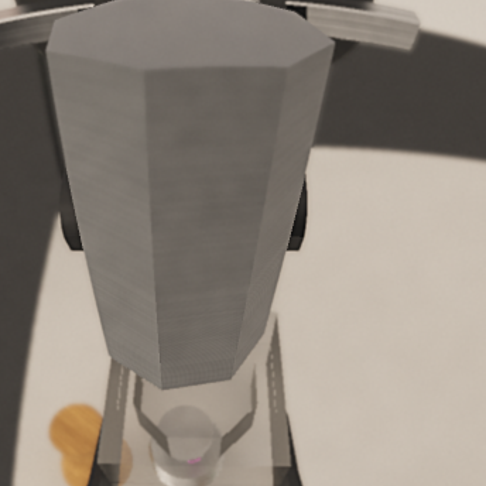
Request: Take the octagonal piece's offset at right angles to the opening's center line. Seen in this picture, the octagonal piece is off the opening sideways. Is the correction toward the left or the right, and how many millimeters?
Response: Toward the right, 1.8 mm
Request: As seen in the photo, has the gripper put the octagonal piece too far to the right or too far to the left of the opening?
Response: It has put it too far to the left.
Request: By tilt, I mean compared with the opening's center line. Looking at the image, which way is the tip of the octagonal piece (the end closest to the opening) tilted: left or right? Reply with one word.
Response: left
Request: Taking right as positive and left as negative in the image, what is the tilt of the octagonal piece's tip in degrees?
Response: -3°
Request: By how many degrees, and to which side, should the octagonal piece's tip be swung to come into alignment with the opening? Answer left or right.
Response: 3 degrees, right
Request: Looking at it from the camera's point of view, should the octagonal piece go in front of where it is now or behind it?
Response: behind
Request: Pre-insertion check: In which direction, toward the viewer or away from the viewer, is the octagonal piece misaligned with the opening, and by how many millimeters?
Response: Toward the viewer, 1.8 mm
